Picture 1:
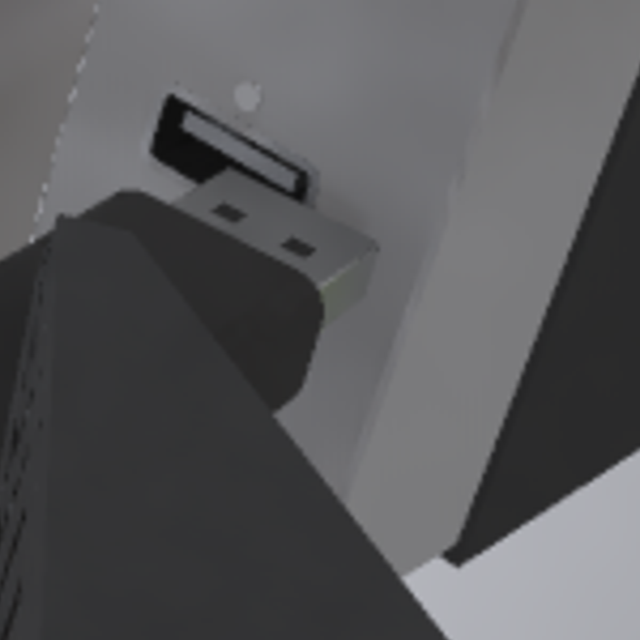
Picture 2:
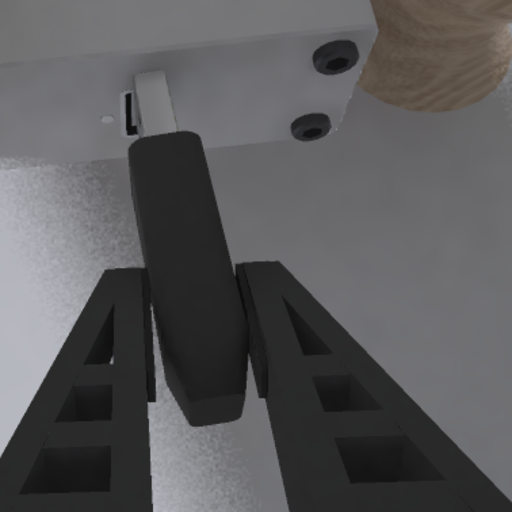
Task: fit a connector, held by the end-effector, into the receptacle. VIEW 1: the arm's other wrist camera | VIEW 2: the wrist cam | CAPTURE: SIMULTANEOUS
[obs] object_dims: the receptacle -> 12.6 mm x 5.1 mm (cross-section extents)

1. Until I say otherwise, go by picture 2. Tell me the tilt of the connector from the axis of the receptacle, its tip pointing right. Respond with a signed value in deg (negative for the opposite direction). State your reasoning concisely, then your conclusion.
Tip at (149, 97)
30 mm back along its center line: (189, 284)
If it were straight, that would be at (177, 295)
The difference has a component of 12.8 px right
At about 7.94 px/mm, that's 12.8 / 7.94 = 1.6 mm
Its tail end leans asin(1.6 / 30) = 3° that way, so its tip points left
So: -3
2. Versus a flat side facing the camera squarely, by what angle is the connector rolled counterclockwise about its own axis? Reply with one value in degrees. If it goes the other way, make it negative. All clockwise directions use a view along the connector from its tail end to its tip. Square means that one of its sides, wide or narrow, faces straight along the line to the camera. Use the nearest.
-6
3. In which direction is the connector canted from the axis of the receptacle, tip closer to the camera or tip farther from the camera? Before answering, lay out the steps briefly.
Tip at (149, 97)
30 mm back along its center line: (189, 284)
If it were straight, that would be at (177, 295)
The difference has a component of 8.0 px closer to the camera
At about 2.5 px/mm, that's 8.0 / 2.5 = 3.2 mm
Its tail end leans asin(3.2 / 30) = 6° that way, so its tip points farther from the camera
So: Farther
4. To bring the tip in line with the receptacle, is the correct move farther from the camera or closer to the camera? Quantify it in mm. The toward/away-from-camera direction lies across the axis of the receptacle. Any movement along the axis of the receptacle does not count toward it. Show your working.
Picture 2: tip at (149, 97), receptacle at (142, 113)
Picture 1: tip at (296, 232), receptacle at (228, 164)
Let g be the gap along the axis, d the offset away from picture 2's camera, and s the offset to the right in picture 2
s ≈ 1.4 mm
In picture 2 it looks -2.2 mm out along the axis: 0.86 g + 0.51 d = -2.2
In picture 1 it looks 5.8 mm across the axis (down is positive): -0.65 d + 0.76 s = 5.8
Solving: g = 1.8 mm, d = -7.3 mm
So: Farther, 7.3 mm
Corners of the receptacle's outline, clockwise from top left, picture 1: (167, 90), (312, 174), (290, 239), (148, 154)
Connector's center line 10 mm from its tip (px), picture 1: (222, 282)
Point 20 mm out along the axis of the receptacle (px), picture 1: (48, 231)
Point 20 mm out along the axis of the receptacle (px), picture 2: (158, 234)
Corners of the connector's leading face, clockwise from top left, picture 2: (132, 72), (164, 67), (165, 119), (135, 124)
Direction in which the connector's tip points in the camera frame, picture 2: [-0.13, -0.84, 0.53]
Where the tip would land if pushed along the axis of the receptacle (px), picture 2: (148, 86)
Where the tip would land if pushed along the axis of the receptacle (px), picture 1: (310, 225)
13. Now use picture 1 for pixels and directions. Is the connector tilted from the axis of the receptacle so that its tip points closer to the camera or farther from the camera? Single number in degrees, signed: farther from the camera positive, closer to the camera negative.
2
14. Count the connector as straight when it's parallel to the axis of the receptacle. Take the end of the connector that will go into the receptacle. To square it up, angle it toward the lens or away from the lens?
Toward the lens
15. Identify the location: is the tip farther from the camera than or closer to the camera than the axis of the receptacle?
Closer
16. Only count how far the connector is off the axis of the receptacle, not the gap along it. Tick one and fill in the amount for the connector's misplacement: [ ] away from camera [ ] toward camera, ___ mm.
Toward camera, 4.5 mm
